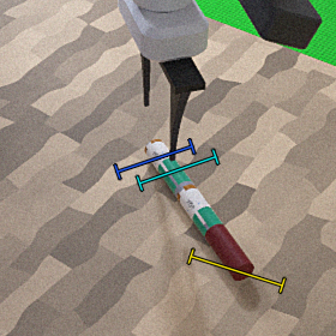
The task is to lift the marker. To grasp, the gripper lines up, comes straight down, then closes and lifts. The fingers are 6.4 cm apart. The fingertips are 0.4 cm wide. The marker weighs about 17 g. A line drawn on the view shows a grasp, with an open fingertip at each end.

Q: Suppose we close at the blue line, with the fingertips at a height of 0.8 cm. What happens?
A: It's held firmly, and lifts cleanly.
